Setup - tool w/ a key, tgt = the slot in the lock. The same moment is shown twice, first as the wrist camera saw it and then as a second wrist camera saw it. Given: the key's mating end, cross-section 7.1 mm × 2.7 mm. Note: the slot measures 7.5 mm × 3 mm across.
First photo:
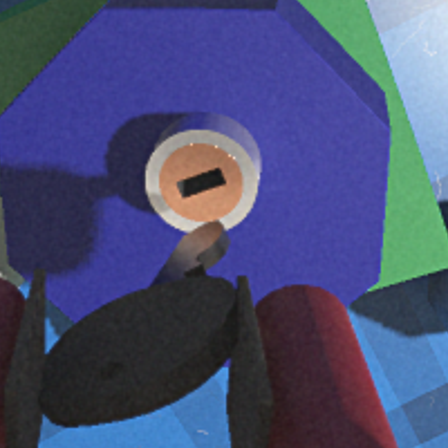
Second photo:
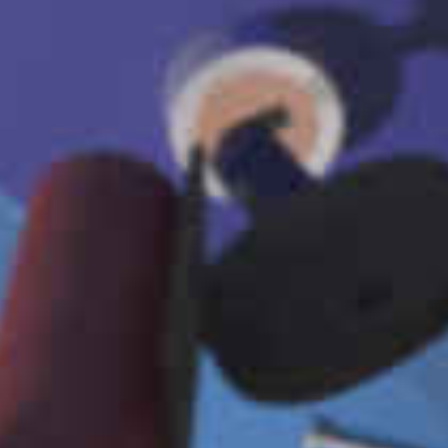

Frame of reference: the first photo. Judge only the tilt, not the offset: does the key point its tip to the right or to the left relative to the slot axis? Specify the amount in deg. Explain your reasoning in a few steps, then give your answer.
Tip at [214, 229]
30 mm back along its center line: [143, 339]
If it were straight, that would be at [190, 327]
The difference has a component of 42.3 px to the left
At about 8.08 px/mm, that's 42.3 / 8.08 = 5.2 mm
Its rear end leans asin(5.2 / 30) = 10° that way, so its tip points to the right
Final answer: Right, 10 deg
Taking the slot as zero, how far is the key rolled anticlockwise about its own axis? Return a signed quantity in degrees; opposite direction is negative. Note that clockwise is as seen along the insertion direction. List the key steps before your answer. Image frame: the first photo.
Across its tip, its midline runs from [211, 221] to [218, 237]
Matched to the slot, that would run from [211, 221] to [218, 237]
So it's rolled about 0°
Final answer: 0
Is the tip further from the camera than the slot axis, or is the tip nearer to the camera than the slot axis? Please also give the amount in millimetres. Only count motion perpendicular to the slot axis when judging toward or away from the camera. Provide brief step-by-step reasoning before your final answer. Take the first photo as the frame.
The first photo: tip at [214, 229], slot at [201, 183]
The second photo: tip at [233, 145], slot at [256, 127]
Let g be the gap along the axis, d the offset away from the first photo's camera, and s the offset to the right in the first photo
s ≈ 3.8 mm
In the first photo it looks 6.0 mm out along the axis: 0.38 g + 0.92 d - 0.03 s = 6.0
In the second photo it looks 1.1 mm out along the axis: 0.44 g - 0.82 d - 0.36 s = 1.1
Solving: g = 10.2 mm, d = 2.4 mm
Final answer: Further, 2.4 mm
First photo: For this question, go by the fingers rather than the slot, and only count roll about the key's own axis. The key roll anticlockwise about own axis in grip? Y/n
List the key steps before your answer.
Across its tip, its midline runs from [211, 221] to [218, 237]
Square in the fingers, that would run from [215, 221] to [214, 237]
So it's rolled about 28° anticlockwise
Final answer: Yes
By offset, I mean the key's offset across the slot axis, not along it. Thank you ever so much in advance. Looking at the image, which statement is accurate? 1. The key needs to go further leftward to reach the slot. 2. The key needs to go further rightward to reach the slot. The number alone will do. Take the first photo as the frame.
1
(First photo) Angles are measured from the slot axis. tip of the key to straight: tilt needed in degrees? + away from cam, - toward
+7°
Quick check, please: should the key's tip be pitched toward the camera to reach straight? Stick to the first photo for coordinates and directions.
No
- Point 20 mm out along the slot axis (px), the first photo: [185, 235]
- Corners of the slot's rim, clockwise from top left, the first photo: [175, 182], [219, 166], [227, 183], [182, 199]
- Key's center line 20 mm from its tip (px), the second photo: [299, 221]
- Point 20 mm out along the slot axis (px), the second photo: [279, 219]
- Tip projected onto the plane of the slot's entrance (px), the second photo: [223, 101]
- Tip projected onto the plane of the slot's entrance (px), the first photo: [221, 203]
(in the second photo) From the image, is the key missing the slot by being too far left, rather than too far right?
Yes
